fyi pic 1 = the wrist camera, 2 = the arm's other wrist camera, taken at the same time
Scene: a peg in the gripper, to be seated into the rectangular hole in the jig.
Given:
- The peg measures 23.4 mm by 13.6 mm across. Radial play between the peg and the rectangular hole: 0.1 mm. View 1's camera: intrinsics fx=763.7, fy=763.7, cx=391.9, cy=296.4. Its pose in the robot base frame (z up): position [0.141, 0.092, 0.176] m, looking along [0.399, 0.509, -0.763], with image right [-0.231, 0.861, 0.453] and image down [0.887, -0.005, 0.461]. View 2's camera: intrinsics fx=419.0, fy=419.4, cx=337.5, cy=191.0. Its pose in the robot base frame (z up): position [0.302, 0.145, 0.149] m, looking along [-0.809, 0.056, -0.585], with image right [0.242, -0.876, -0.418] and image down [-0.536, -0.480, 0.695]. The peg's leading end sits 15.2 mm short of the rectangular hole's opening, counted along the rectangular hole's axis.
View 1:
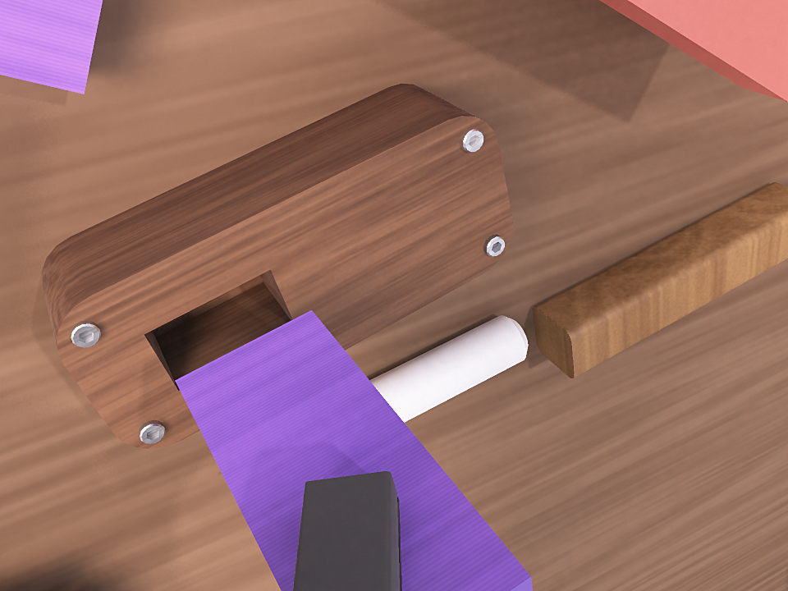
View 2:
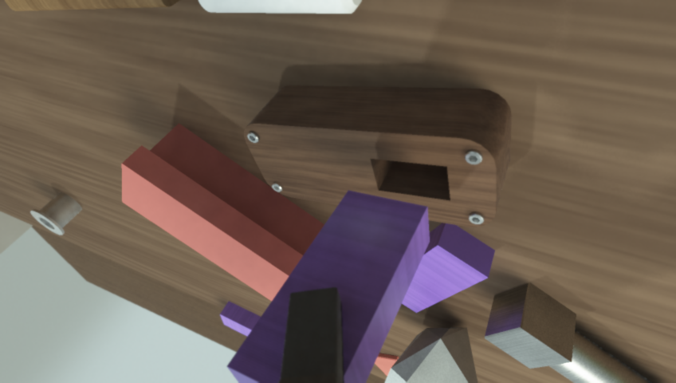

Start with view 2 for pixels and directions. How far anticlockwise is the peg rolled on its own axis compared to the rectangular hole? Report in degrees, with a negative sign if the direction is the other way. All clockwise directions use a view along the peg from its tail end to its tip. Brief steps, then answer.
Across its tip, its midline runs from (352, 207) to (428, 224)
Matched to the rectangular hole, that would run from (352, 208) to (428, 223)
So it's rolled about 2° clockwise
Answer: -2
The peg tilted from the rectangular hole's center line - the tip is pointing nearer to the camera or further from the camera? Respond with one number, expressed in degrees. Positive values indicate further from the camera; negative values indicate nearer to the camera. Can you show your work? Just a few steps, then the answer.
Tip at (388, 215)
20 mm back along its center line: (358, 269)
If it were straight, that would be at (361, 272)
The difference has a component of 1.7 px nearer to the camera
At about 1.85 px/mm, that's 1.7 / 1.85 = 0.9 mm
Its tail end leans asin(0.9 / 20) = 3° that way, so its tip points further from the camera
Answer: +3
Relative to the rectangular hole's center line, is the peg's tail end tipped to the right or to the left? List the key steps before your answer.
Tip at (388, 215)
20 mm back along its center line: (358, 269)
If it were straight, that would be at (361, 272)
The difference has a component of 4.3 px to the left
At about 3.96 px/mm, that's 4.3 / 3.96 = 1.1 mm
Its tail end leans asin(1.1 / 20) = 3° that way, so its tip points to the right
Answer: Left
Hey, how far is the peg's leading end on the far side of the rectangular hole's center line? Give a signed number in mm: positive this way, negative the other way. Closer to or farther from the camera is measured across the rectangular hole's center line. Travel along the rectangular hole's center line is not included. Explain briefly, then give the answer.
View 2: tip at (388, 215), rectangular hole at (409, 179)
View 1: tip at (258, 374), rectangular hole at (224, 331)
Let g be the gap along the axis, d the offset away from view 2's camera, and s the offset to the right in view 2
s ≈ -1.1 mm
In view 2 it looks 11.7 mm out along the axis: 0.75 g + 0.67 d = 11.7
In view 1 it looks 8.7 mm out along the axis: 0.57 g - 0.73 d - 0.38 s = 8.7
Solving: g = 15.2 mm, d = 0.5 mm
Answer: +0.5
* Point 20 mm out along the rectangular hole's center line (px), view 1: (260, 394)
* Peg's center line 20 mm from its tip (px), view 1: (310, 454)
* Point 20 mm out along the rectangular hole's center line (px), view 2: (386, 228)
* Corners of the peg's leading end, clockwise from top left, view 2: (348, 190), (427, 206), (429, 241), (355, 223)
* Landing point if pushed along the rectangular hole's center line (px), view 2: (406, 179)
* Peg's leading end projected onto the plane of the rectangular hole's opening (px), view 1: (230, 327)
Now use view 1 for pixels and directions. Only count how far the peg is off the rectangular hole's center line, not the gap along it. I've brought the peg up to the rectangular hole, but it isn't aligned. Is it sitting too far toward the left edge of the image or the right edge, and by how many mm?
The right edge, 1.3 mm
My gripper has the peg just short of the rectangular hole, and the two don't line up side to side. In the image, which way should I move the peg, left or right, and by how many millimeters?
Left, 1.3 mm
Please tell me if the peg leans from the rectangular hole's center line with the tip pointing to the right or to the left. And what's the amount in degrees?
Left, 2 degrees
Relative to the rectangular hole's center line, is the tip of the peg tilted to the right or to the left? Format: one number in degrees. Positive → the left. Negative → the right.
+2
